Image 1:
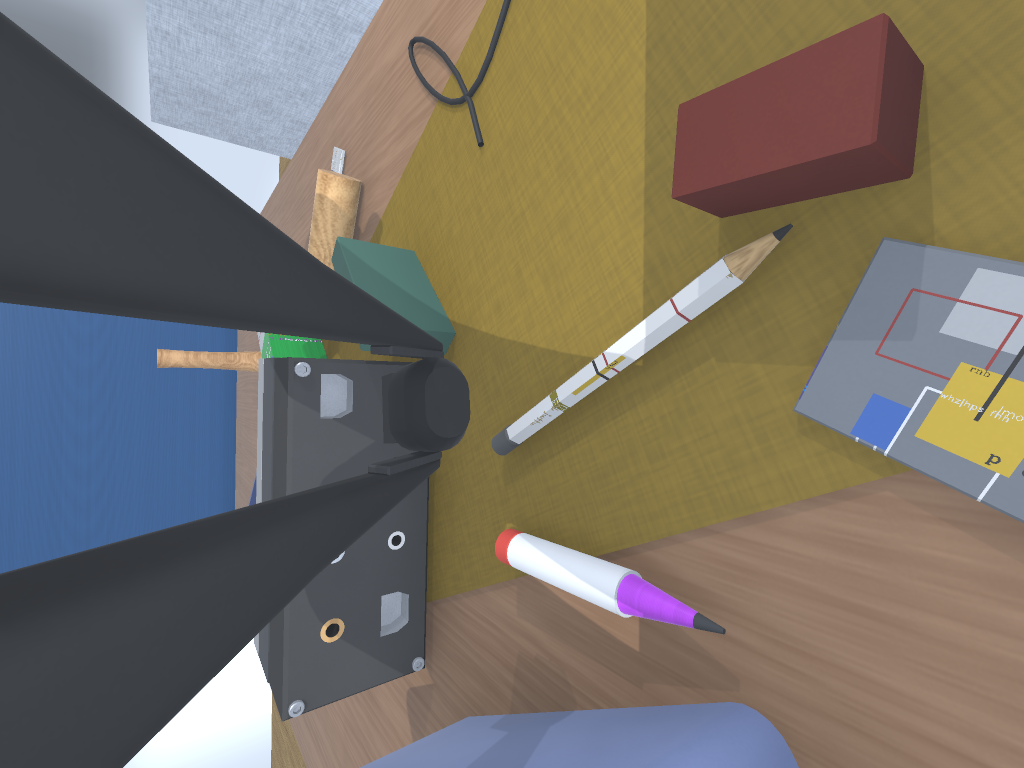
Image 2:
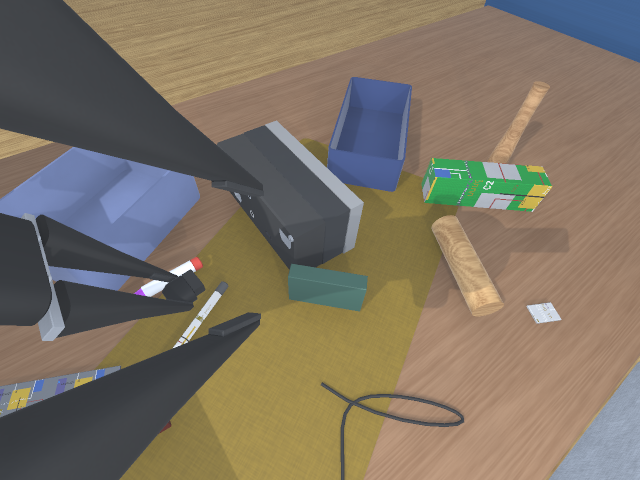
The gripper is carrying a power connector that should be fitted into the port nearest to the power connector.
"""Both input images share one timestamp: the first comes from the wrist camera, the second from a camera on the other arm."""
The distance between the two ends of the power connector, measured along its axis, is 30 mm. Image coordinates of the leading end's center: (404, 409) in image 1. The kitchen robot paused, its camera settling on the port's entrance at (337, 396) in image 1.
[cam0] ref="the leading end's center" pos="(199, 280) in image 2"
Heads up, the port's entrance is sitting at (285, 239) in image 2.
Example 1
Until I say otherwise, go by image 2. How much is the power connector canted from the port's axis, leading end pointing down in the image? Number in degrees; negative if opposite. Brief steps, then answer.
Leading end at (199, 280)
20 mm back along its center line: (178, 294)
If it were straight, that would be at (177, 292)
The difference has a component of 2.3 px down in the image
At about 1.15 px/mm, that's 2.3 / 1.15 = 2.0 mm
Its tail end leans asin(2.0 / 20) = 6° that way, so its leading end points up in the image
Answer: -6
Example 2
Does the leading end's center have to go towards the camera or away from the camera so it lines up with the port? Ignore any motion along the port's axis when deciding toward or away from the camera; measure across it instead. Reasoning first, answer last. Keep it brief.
Image 2: leading end at (199, 280), port at (285, 239)
Image 1: leading end at (404, 409), port at (337, 396)
Let g be the gap along the axis, d the offset away from image 2's camera, and s the offset downward in image 2
s ≈ -2.7 mm
In image 2 it looks 84.9 mm out along the axis: 0.95 g + 0.3 d = 84.9
In image 1 it looks 20.9 mm out along the axis: 0.28 g + 0.87 d + 0.4 s = 20.9
Solving: g = 90.6 mm, d = -3.9 mm
Answer: away
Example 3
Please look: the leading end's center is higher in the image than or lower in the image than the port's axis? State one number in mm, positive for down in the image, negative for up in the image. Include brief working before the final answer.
Leading end at (199, 280), port at (285, 239)
Gap along the axis ≈ 90.2 mm
Pushed straight in, it lands at (285, 236)
Its miss has a component of 2.7 px up in the image
Scale that way ≈ 1.01 px/mm
Offset = 2.7 / 1.01 = 2.7 mm
Answer: -2.7
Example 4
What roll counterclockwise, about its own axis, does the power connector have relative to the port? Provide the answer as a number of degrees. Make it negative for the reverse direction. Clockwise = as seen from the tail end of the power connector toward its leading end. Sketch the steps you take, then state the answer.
Across its leading end, its midline runs from (192, 273) to (205, 288)
Matched to the port, that would run from (192, 273) to (205, 288)
So it's rolled about 0°
Answer: 0
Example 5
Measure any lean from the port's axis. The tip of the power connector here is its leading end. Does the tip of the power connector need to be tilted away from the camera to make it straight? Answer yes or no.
no
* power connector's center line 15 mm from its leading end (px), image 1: (424, 406)
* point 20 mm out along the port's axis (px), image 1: (350, 398)
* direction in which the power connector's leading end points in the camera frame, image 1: [-0.58, 0.11, 0.81]
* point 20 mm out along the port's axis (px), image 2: (267, 248)
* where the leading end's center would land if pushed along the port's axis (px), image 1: (327, 396)
